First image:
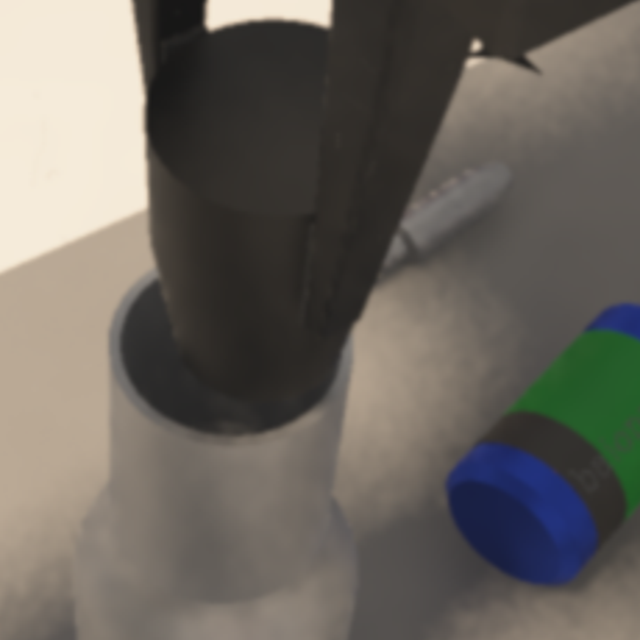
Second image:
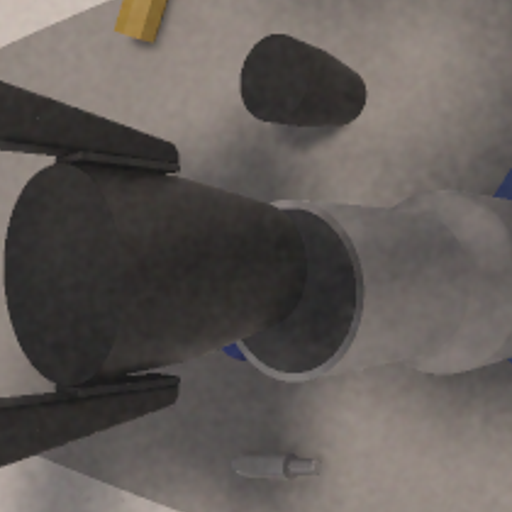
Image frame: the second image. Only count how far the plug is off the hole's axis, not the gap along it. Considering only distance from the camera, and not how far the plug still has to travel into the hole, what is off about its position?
It is too far from the camera

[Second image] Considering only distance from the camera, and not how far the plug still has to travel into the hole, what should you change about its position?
Move it closer to the camera

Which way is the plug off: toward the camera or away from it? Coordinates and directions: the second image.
Away from the camera, 0.8 mm.

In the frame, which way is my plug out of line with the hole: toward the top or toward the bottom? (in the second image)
top
